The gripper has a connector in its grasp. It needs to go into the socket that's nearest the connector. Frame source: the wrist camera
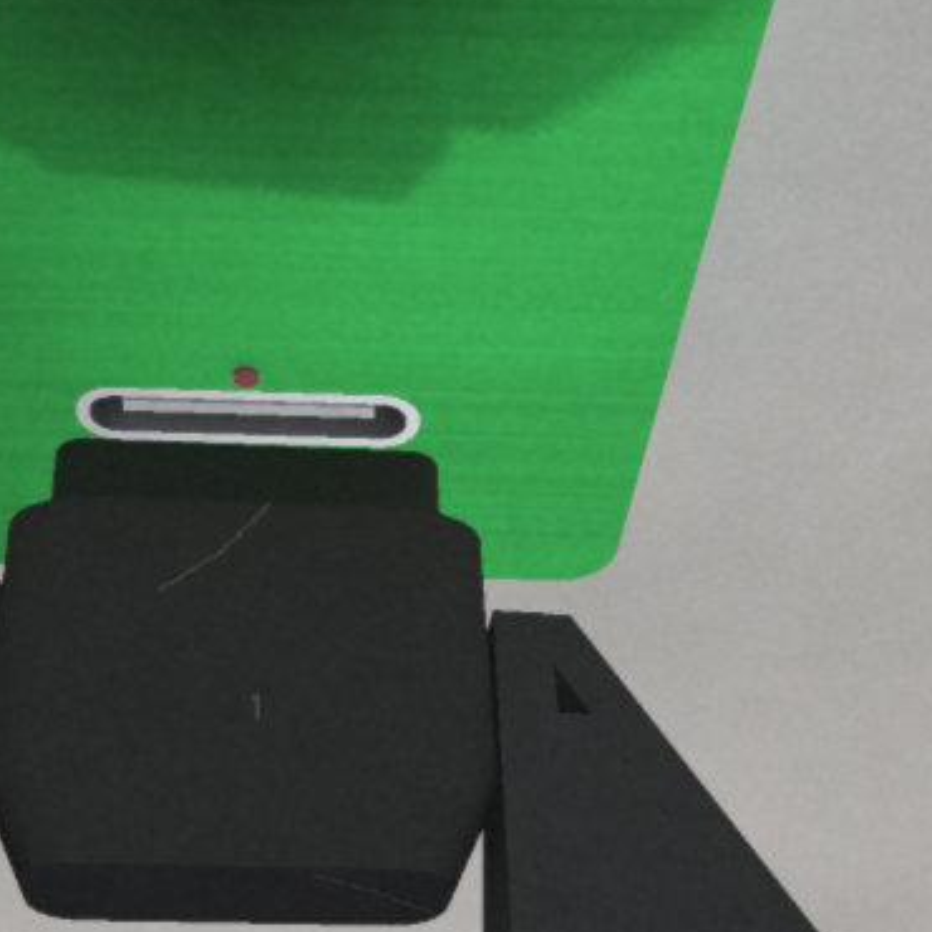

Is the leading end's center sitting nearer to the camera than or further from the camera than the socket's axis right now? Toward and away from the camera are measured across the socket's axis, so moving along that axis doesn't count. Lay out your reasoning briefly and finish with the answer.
Leading end at (248, 461), socket at (248, 417)
Gap along the axis ≈ 16.6 mm
Pushed straight in, it lands at (260, 267)
Its miss has a component of 150.4 px nearer to the camera
Scale that way ≈ 9.13 px/mm
Offset = 150.4 / 9.13 = 16.5 mm
Answer: Nearer

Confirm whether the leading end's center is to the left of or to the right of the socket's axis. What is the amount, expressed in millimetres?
Right, 0.2 mm

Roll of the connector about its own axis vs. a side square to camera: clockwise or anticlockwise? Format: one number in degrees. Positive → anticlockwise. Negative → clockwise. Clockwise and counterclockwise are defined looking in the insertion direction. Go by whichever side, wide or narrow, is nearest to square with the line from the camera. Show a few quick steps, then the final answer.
Across its leading end, its midline runs from (58, 454) to (434, 469)
Square to the camera, that would run from (59, 456) to (434, 466)
So it's rolled about 1° clockwise
Answer: -1

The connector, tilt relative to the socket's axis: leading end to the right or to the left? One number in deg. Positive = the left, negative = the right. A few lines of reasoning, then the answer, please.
Leading end at (248, 461)
20 mm back along its center line: (242, 740)
If it were straight, that would be at (230, 743)
The difference has a component of 11.6 px to the right
At about 17.64 px/mm, that's 11.6 / 17.64 = 0.7 mm
Its back end leans asin(0.7 / 20) = 2° that way, so its leading end points to the left
Answer: +2

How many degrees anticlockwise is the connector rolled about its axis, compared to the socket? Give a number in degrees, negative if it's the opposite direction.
-3

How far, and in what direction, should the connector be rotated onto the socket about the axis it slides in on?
3 degrees counterclockwise
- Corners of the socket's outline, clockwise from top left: (88, 394), (406, 404), (403, 439), (94, 430)
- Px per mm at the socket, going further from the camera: 8.2
